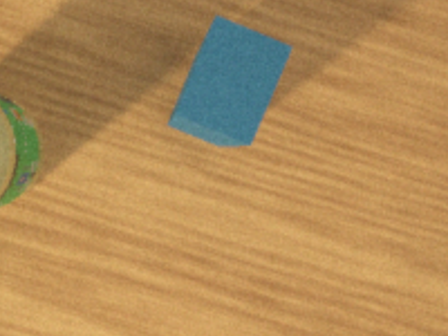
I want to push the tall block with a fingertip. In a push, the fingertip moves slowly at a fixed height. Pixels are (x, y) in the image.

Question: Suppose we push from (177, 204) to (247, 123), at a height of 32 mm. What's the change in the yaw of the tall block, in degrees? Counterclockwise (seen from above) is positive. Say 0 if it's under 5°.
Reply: 31
